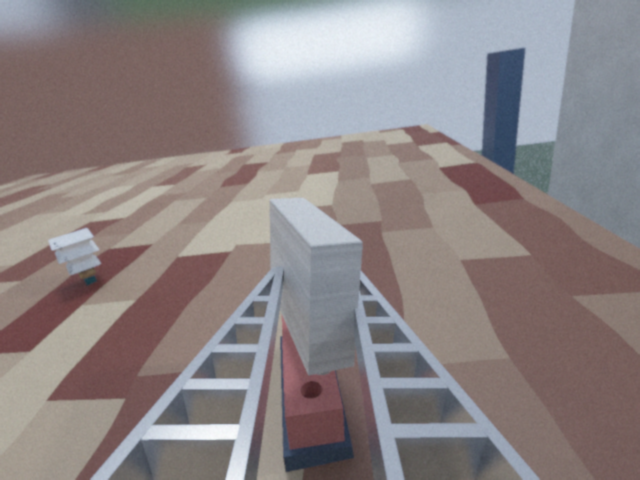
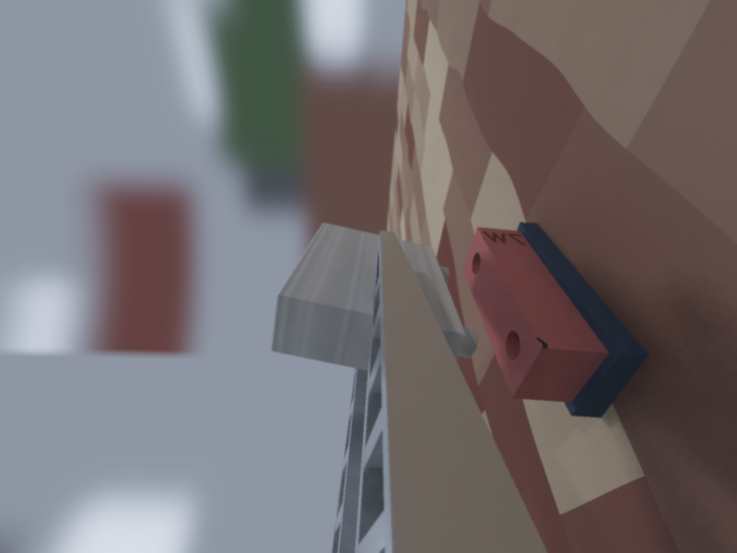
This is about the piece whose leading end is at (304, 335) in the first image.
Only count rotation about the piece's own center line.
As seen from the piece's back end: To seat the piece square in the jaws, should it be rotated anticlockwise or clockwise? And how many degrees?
18° clockwise
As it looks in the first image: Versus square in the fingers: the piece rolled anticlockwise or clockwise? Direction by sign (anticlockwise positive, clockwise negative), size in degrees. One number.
18
